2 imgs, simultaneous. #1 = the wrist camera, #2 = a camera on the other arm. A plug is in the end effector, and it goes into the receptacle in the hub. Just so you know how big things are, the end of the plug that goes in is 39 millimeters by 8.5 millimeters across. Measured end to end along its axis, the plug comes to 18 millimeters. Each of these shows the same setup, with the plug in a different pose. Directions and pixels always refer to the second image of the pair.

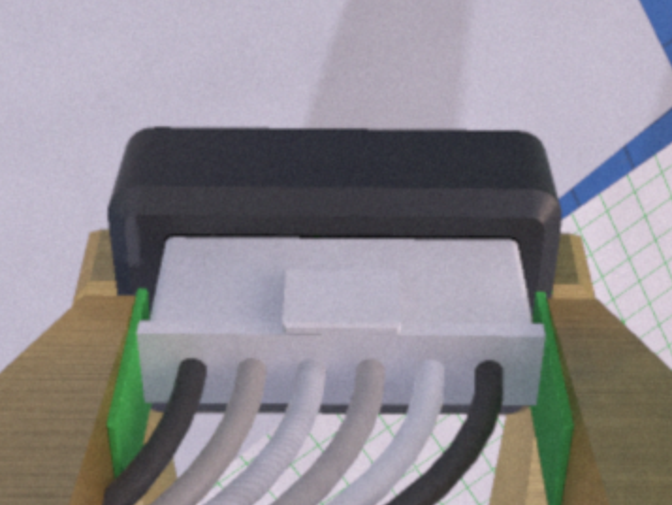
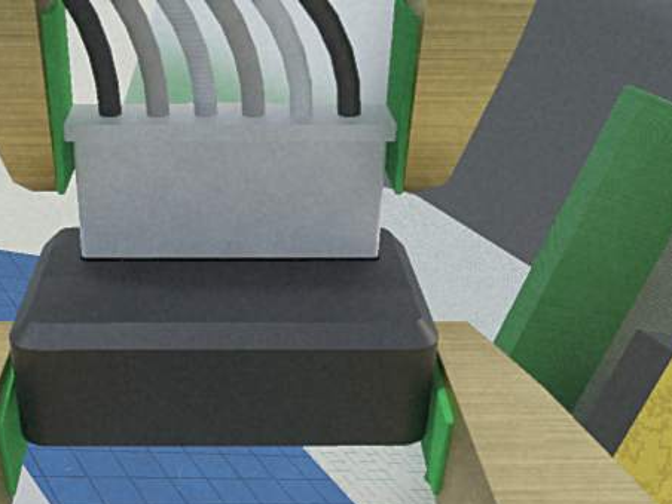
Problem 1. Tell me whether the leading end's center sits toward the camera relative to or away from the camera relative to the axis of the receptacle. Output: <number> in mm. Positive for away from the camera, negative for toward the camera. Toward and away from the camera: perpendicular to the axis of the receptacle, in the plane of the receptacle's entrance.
0
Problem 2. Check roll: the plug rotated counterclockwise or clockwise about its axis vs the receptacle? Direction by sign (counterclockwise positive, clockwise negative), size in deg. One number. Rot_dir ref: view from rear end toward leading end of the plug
0.0
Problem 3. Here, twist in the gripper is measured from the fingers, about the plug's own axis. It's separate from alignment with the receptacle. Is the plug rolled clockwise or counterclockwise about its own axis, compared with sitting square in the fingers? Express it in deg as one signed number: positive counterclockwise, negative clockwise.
0.0

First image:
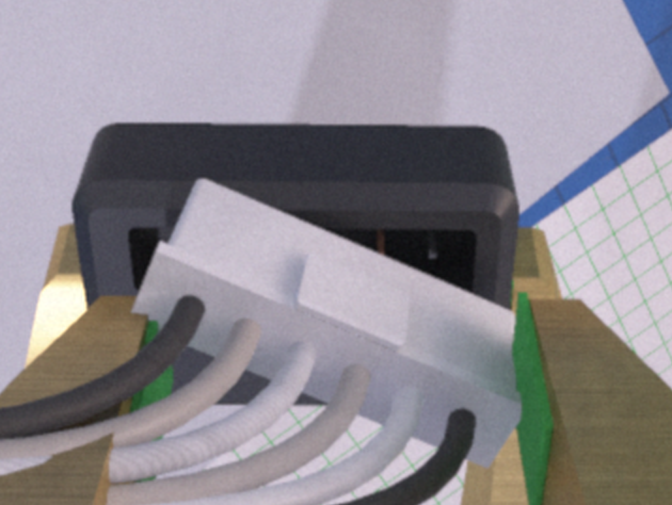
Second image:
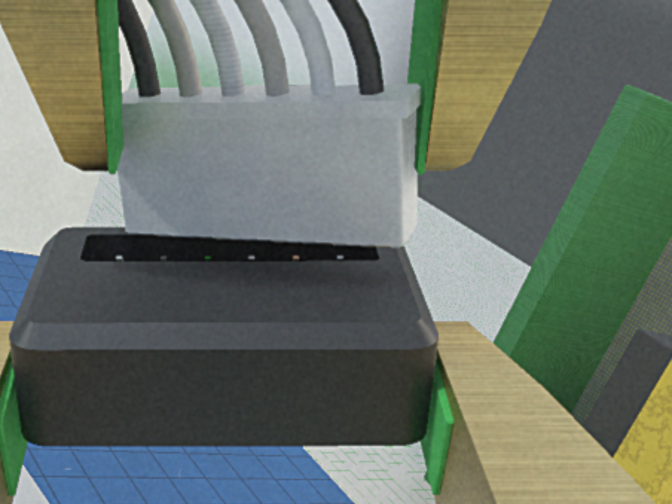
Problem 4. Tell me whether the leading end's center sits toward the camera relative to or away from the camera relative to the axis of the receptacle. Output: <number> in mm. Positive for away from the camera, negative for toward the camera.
0
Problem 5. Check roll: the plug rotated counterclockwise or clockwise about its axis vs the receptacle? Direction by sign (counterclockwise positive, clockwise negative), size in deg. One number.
-22.9
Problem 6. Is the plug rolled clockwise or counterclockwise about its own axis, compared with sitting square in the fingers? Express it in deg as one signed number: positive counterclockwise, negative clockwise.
-23.1

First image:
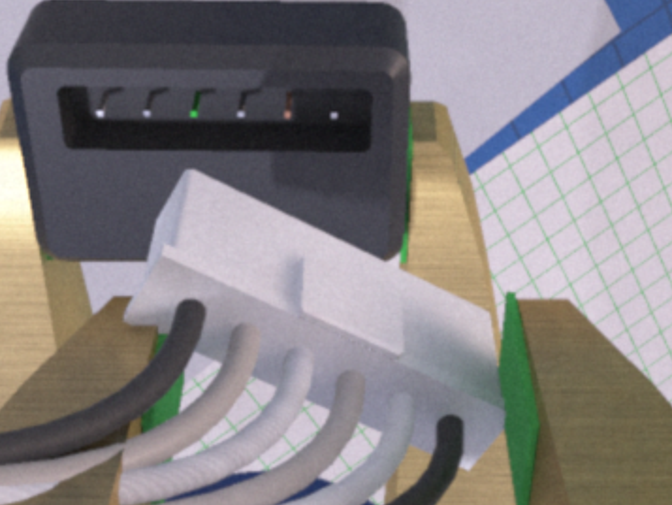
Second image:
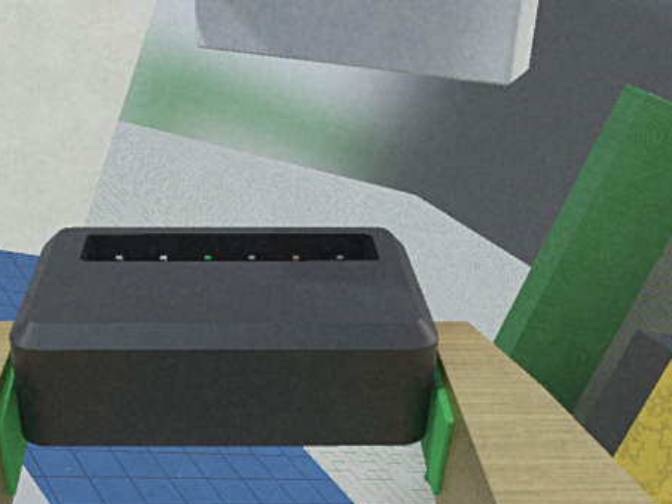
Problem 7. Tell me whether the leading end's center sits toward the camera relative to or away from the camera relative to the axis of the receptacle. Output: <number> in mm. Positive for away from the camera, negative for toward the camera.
-4
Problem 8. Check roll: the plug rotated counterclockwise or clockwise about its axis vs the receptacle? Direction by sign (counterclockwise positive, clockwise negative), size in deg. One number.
-29.3
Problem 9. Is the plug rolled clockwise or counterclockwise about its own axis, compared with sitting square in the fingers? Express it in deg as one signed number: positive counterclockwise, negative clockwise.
-29.3
